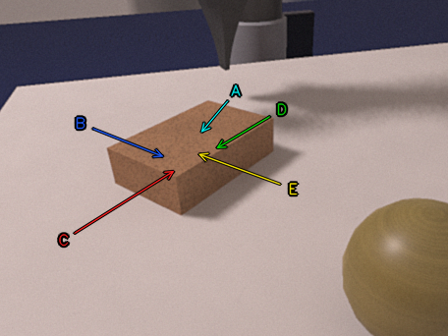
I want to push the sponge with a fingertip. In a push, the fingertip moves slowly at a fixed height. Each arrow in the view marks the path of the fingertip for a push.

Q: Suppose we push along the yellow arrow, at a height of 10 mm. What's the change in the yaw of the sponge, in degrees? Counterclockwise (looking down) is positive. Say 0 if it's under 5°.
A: 0

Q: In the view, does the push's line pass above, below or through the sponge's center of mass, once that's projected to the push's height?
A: Through it

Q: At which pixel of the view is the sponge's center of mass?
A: (196, 149)

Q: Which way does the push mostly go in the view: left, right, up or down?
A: left
